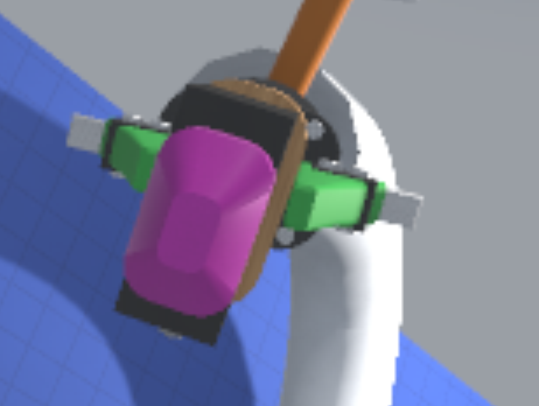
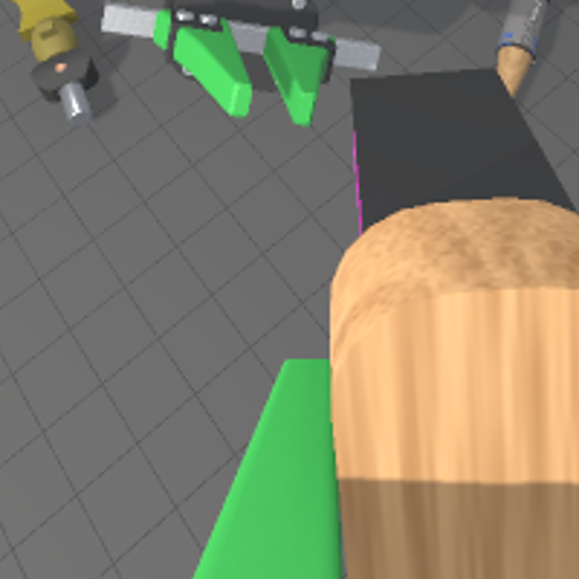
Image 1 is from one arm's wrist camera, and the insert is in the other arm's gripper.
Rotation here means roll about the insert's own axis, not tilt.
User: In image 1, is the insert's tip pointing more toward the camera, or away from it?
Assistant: toward

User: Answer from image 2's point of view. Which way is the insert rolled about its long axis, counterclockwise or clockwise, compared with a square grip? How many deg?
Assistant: counterclockwise, 4.8°

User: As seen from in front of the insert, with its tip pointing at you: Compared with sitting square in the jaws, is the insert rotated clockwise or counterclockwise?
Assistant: clockwise

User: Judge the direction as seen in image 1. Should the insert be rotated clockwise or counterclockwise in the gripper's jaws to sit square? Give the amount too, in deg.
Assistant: counterclockwise, 4.8°

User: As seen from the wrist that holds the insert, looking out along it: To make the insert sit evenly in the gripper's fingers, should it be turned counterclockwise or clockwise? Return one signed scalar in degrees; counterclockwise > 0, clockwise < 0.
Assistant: -4.8
